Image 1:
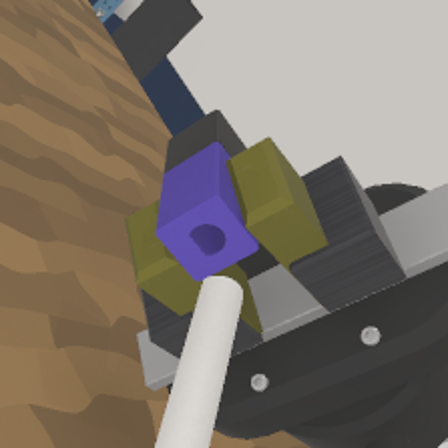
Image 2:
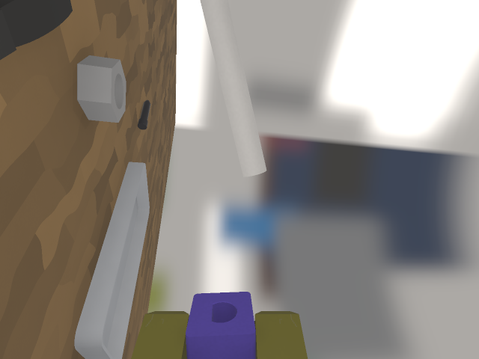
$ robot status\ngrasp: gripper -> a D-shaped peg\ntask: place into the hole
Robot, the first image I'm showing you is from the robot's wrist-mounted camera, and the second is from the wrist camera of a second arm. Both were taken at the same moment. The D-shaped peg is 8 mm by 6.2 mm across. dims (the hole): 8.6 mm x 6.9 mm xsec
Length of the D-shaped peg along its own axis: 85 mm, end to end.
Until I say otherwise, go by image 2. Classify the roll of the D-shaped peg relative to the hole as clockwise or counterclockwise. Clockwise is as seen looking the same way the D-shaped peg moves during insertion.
clockwise
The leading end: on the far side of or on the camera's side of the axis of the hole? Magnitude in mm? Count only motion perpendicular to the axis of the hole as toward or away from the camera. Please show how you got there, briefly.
Image 2: leading end at [253, 173], hole at [221, 311]
Image 1: leading end at [220, 292], hole at [206, 240]
Let g be the gap along the axis, d the offset away from image 2's camera, and s the offset to the right in image 2
s ≈ 10.0 mm
In image 2 it looks 35.9 mm out along the axis: 0.8 g + 0.6 d - 0.05 s = 35.9
In image 1 it looks 9.0 mm out along the axis: 0.55 g - 0.7 d - 0.47 s = 9.0
Solving: g = 37.9 mm, d = 10.2 mm
Answer: far side, 10.2 mm
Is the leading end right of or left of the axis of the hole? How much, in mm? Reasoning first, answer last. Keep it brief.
Leading end at [253, 173], hole at [221, 311]
Gap along the axis ≈ 37.8 mm
Pushed straight in, it lands at [254, 289]
Its miss has a component of 33.1 px right
Scale that way ≈ 3.31 px/mm
Offset = 33.1 / 3.31 = 10.0 mm
Answer: right, 10.0 mm
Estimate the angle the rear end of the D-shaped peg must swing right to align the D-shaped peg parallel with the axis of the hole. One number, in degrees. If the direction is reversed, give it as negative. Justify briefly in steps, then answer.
Leading end at [253, 173]
30 mm back along its center line: [228, 68]
If it were straight, that would be at [252, 65]
The difference has a component of 24.0 px left
At about 3.63 px/mm, that's 24.0 / 3.63 = 6.6 mm
Its rear end leans asin(6.6 / 30) = 13° that way, so its leading end points right
Answer: 13
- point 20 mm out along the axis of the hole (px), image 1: [205, 293]
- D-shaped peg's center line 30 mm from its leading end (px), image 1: [183, 434]
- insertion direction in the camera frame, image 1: [0.09, -0.60, 0.80]
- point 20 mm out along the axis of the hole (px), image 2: [219, 244]
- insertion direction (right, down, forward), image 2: [0.02, 0.98, 0.17]
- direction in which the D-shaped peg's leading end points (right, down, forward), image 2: [0.24, 0.95, 0.18]
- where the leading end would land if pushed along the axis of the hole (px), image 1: [220, 187]
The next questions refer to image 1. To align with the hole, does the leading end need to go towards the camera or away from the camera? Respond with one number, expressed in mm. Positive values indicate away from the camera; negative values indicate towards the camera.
14.0
